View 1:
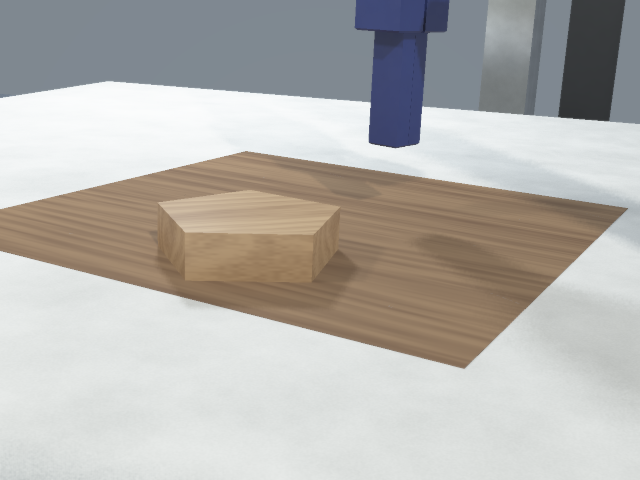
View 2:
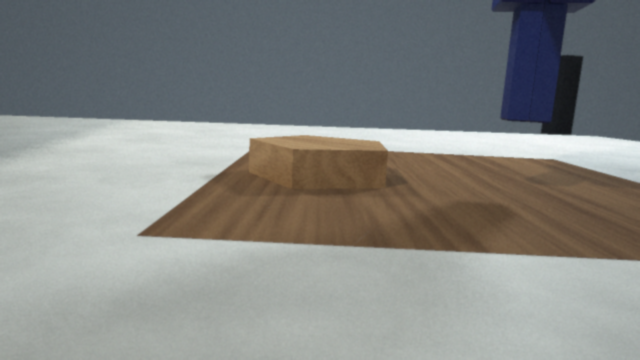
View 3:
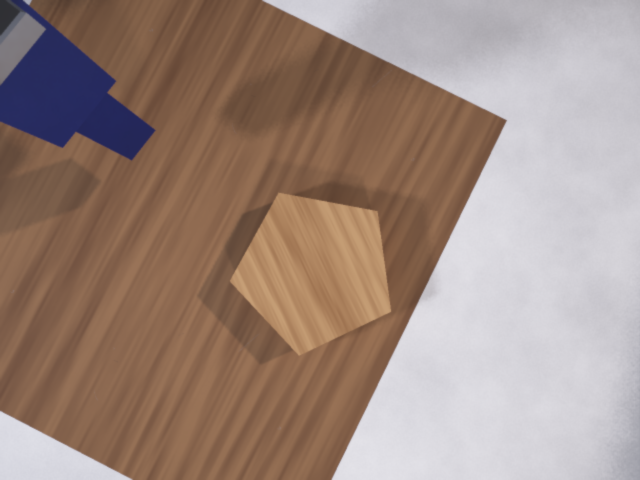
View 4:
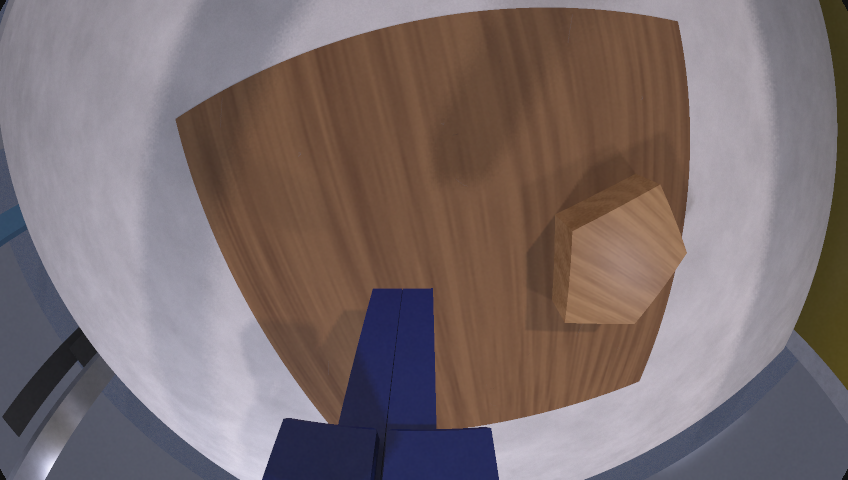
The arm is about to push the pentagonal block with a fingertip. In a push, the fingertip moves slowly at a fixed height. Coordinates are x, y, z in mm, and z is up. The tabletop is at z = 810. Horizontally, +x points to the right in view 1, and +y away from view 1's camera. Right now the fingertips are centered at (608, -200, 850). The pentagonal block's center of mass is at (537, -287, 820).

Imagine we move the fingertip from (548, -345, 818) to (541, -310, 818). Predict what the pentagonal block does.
It slides along with almost no turn.

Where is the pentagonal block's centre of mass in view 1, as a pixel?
(249, 234)
